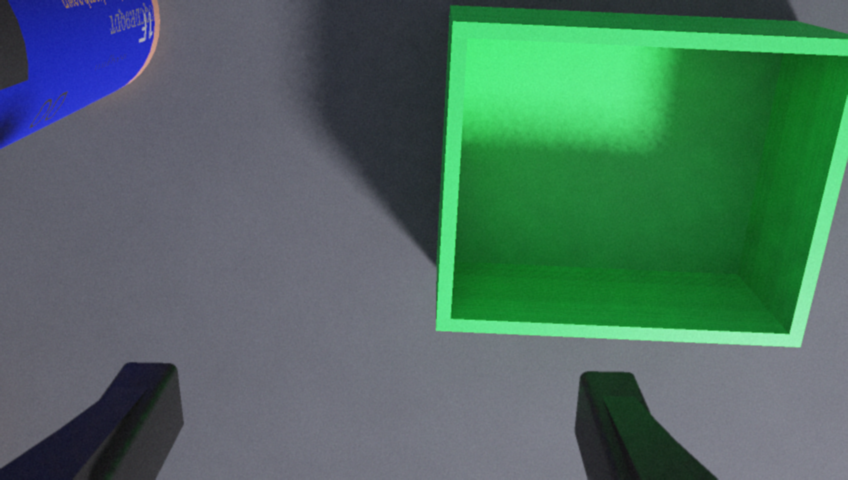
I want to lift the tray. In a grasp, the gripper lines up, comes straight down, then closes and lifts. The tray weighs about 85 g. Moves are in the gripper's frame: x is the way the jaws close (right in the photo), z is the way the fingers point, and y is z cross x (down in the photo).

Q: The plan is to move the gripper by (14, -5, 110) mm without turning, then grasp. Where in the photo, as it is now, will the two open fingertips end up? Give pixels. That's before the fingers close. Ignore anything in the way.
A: (323, 199) and (564, 204)

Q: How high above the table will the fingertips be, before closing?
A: 10 mm

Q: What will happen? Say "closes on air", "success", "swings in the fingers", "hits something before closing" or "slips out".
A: success
